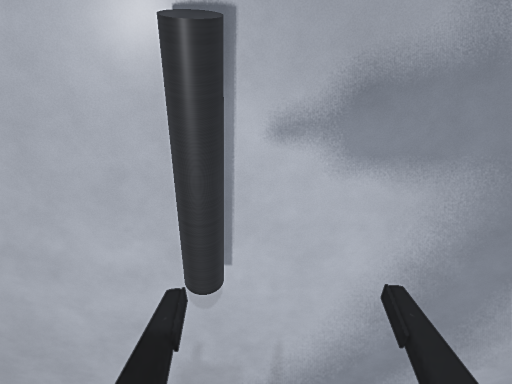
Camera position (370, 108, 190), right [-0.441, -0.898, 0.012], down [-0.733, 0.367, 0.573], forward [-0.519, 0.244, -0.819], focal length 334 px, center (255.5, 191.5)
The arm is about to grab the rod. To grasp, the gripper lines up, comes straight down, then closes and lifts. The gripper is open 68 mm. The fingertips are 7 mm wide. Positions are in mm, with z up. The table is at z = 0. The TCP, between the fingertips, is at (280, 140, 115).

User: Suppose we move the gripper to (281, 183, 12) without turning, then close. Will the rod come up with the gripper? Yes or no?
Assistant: Yes

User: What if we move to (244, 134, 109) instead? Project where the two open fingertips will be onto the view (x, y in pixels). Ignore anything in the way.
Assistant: (248, 327) and (412, 325)

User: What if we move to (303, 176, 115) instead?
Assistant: (59, 286) and (260, 282)

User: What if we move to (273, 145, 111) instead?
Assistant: (185, 299) and (368, 296)
